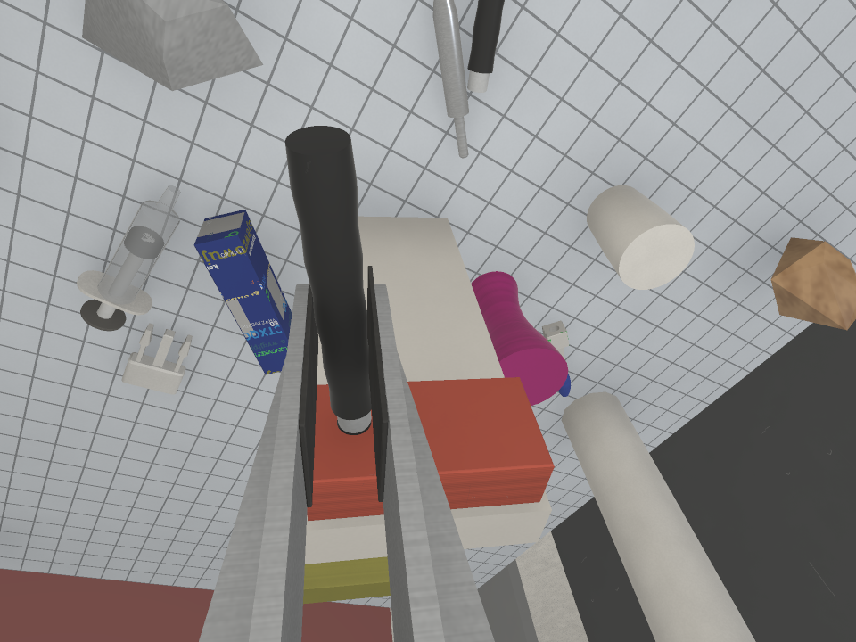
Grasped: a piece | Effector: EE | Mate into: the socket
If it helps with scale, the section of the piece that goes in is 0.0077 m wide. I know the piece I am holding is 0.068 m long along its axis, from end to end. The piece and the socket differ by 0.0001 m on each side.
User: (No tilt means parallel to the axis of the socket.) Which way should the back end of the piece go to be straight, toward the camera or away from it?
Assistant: Away from the camera, by 6°.

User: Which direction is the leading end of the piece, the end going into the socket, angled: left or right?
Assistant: right

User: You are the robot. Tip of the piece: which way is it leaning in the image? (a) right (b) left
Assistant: a
